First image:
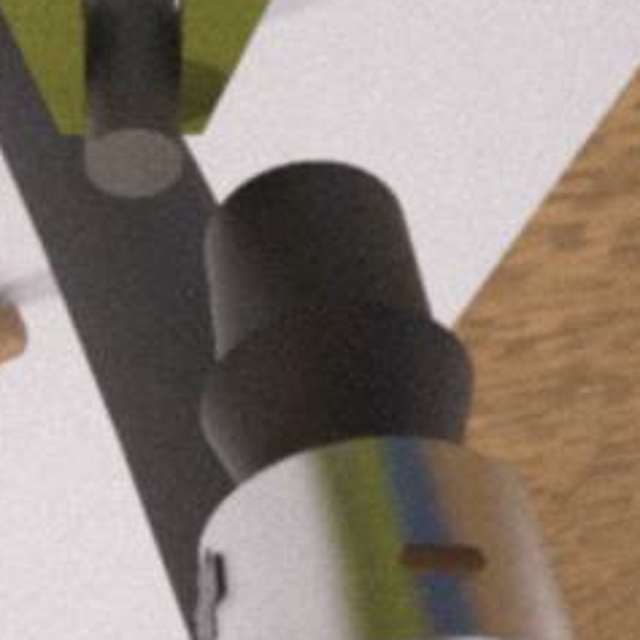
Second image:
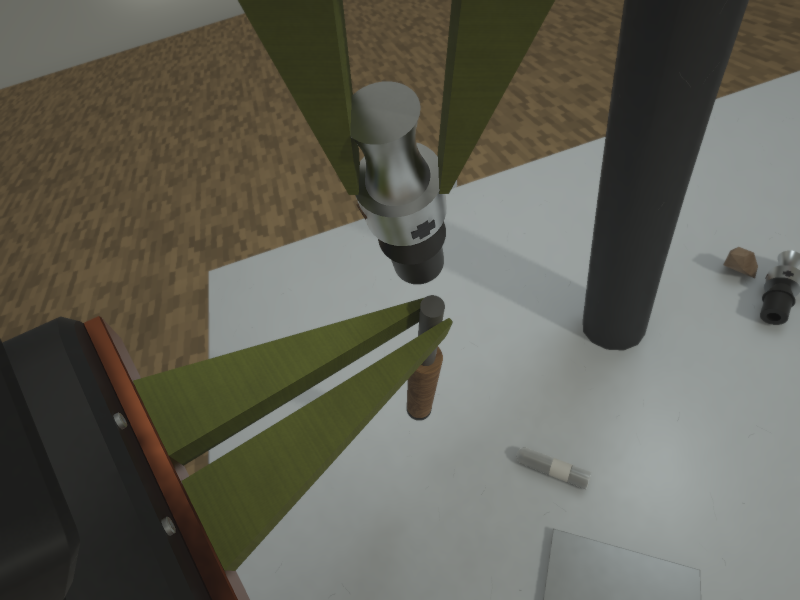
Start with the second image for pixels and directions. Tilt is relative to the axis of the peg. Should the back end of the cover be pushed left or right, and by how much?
Right, 8°
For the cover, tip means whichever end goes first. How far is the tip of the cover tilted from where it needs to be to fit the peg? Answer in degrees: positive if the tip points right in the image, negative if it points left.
+8°
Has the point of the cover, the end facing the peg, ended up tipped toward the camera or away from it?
Away from it
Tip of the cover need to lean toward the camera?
Yes
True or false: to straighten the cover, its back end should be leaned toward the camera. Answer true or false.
false
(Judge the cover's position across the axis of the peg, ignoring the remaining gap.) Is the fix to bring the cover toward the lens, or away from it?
Toward the lens, 16 mm.
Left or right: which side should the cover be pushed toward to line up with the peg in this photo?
right
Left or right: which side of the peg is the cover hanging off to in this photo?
left
